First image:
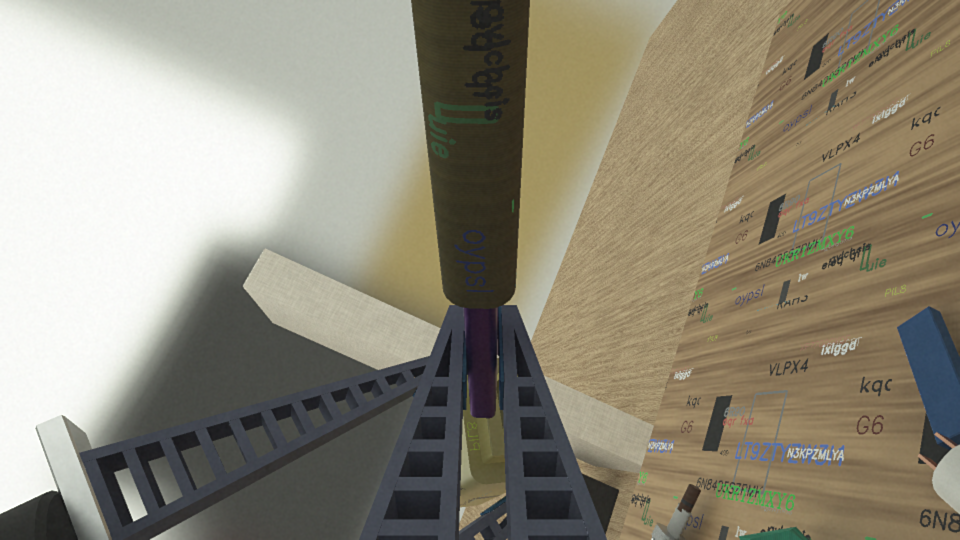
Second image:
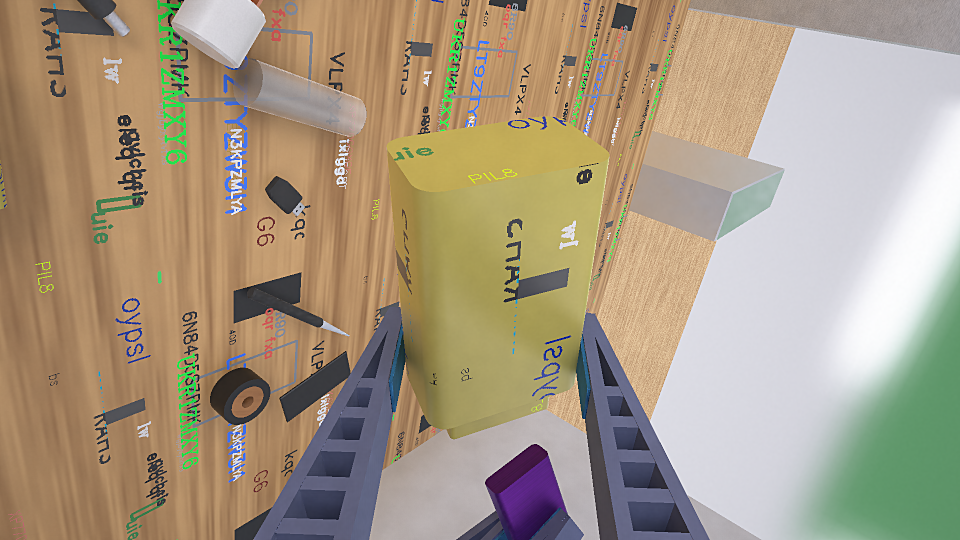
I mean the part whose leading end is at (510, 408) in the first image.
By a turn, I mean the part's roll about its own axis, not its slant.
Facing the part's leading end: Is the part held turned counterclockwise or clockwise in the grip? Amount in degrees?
clockwise, 24.7 degrees
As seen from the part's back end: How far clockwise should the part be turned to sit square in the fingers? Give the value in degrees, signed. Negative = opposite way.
24.7
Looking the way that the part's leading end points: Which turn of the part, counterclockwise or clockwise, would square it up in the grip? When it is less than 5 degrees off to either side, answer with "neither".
clockwise
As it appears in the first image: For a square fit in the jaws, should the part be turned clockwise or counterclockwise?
counterclockwise
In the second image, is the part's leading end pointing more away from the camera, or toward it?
away
